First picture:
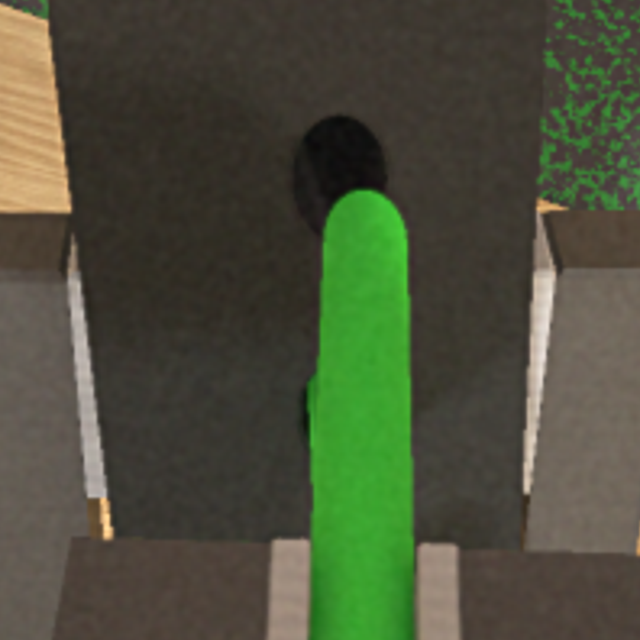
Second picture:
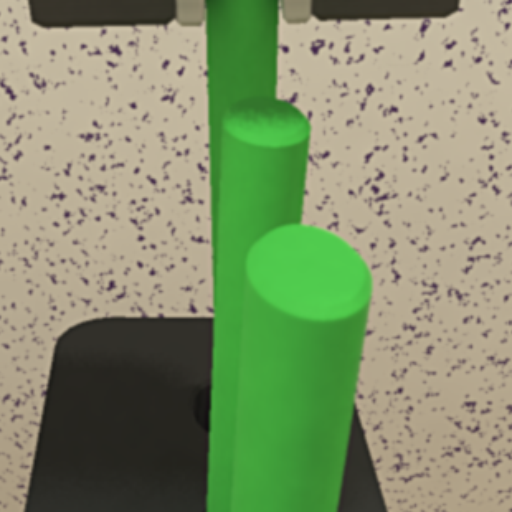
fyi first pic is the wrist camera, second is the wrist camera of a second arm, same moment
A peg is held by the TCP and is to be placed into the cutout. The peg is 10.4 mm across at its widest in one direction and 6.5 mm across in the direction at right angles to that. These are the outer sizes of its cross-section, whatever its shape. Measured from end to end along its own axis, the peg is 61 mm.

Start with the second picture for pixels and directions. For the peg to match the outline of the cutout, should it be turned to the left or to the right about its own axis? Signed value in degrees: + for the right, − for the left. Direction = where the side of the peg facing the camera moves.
-2.0

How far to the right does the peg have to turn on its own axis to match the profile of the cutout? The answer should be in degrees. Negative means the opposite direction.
-2.0

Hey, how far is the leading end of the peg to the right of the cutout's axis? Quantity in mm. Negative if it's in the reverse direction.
1.6

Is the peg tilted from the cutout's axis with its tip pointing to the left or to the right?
right

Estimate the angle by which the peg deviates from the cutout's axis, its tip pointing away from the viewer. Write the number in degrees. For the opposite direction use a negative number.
6.3
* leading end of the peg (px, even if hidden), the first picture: [365, 241]
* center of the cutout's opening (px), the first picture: [339, 182]
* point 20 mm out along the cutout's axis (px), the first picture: [351, 311]
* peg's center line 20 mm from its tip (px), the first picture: [363, 410]
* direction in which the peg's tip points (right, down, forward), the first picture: [0.01, -0.65, 0.76]
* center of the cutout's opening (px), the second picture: [224, 405]
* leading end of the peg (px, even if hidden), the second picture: [241, 340]
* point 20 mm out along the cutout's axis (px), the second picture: [232, 257]
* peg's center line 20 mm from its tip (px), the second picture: [241, 182]
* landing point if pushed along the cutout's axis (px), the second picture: [237, 406]
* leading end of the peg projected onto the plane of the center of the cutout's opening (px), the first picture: [359, 184]

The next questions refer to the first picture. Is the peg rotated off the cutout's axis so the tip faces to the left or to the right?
right
